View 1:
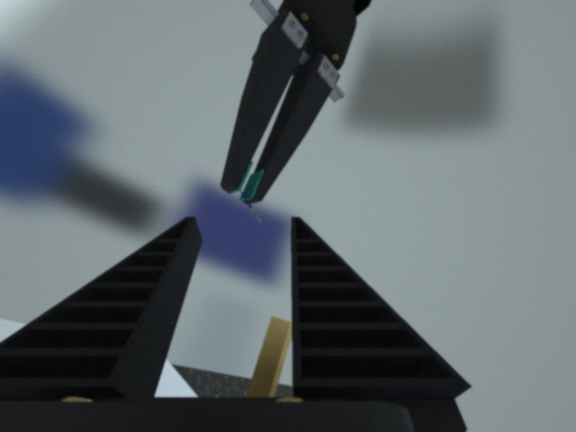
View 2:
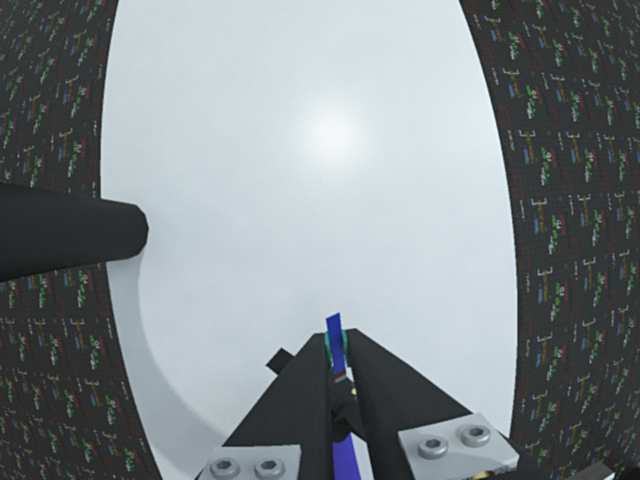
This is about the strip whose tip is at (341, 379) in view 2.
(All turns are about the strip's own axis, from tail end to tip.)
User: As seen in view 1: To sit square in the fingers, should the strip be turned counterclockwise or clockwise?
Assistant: Counterclockwise
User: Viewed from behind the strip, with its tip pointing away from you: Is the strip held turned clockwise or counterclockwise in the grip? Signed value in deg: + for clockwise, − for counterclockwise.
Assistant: -23
